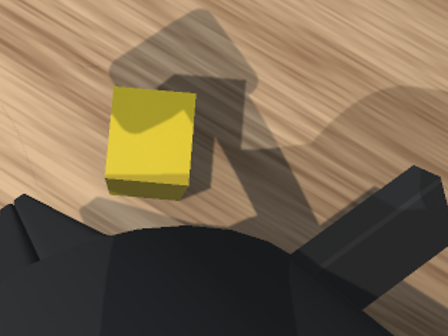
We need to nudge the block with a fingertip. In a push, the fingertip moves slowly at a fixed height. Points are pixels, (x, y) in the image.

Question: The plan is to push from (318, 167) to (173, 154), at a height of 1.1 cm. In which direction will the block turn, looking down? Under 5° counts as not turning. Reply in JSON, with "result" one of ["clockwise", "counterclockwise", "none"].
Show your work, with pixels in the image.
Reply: In the image, it goes mostly left.
The center of mass is at (149, 148). Projected to the push's height, it's at (148, 152).
The push's line passes through the center of mass.
Pushing left, through the center of mass, slides it with almost no turn.
Answer: {"result": "none"}
